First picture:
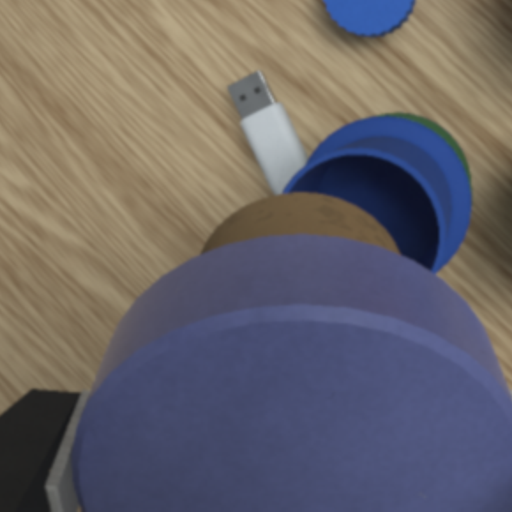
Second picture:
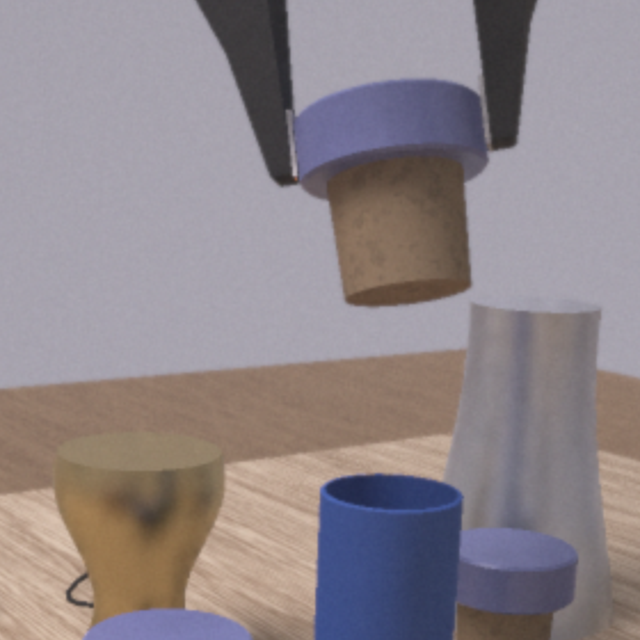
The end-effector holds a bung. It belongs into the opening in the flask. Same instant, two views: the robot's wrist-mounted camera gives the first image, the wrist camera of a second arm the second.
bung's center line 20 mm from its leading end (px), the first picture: (300, 365)
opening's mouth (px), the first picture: (357, 235)
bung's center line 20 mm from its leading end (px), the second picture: (398, 212)
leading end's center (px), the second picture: (408, 293)
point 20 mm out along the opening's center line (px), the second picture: (396, 414)

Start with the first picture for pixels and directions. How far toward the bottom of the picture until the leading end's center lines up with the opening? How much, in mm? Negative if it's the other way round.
0.5

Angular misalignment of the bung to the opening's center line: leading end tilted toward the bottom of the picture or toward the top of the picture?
up

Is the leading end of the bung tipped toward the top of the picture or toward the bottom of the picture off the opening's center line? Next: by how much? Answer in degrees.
15.6° up
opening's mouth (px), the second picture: (391, 491)
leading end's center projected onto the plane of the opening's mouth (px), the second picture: (396, 492)
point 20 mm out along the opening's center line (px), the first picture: (341, 254)
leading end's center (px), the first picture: (300, 289)
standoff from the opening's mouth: 50.2 mm
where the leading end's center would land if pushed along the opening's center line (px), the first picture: (350, 233)

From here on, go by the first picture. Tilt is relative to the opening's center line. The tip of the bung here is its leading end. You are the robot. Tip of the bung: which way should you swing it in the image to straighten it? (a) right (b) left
a

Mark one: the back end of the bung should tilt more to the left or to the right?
left
